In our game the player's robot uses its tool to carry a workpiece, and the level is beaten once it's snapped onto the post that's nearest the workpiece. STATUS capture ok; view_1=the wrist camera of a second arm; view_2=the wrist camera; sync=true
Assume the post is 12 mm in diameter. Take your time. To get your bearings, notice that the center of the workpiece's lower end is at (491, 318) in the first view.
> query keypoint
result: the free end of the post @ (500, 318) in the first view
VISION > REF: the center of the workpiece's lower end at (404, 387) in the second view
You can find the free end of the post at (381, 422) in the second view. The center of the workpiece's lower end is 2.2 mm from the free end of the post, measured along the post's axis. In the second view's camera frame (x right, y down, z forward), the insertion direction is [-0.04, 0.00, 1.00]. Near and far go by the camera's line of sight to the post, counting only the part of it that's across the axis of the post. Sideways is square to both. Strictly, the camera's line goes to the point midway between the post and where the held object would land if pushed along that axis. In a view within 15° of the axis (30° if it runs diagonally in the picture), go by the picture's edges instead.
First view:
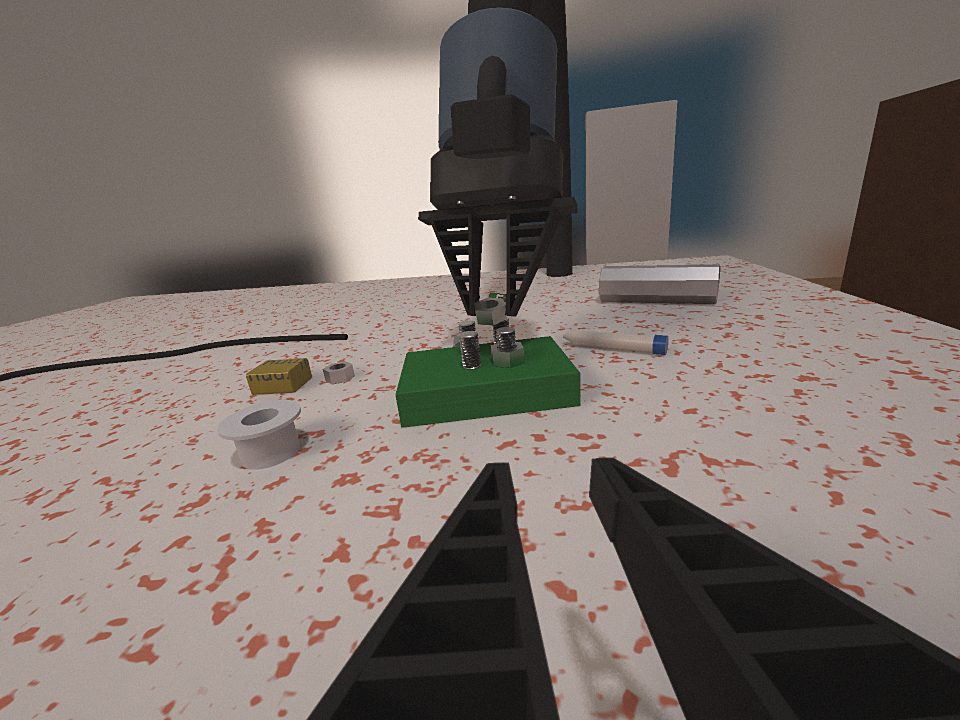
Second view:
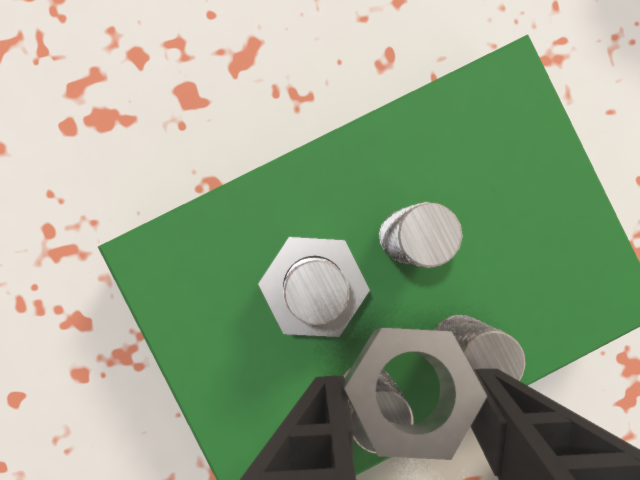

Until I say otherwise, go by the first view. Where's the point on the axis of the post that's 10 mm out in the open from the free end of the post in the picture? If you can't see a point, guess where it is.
(499, 304)

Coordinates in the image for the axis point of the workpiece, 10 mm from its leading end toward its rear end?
(489, 304)

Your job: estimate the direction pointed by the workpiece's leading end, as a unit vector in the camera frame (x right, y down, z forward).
[0.14, 0.84, 0.52]

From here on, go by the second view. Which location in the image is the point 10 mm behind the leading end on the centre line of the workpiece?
(415, 392)

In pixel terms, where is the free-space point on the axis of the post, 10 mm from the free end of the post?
(391, 443)

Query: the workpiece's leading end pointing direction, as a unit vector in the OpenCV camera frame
[-0.02, 0.20, 0.98]

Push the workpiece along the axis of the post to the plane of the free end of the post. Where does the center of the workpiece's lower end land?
(401, 384)

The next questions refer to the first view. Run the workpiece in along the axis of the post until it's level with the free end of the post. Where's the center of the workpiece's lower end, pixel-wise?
(491, 321)

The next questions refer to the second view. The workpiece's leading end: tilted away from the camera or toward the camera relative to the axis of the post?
Away

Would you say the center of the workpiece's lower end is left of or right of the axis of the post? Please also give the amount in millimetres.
Right, 7 mm

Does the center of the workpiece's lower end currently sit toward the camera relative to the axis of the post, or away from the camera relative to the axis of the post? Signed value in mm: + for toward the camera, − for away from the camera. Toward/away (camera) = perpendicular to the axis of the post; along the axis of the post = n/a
4

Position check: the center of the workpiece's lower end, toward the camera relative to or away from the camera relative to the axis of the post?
Toward
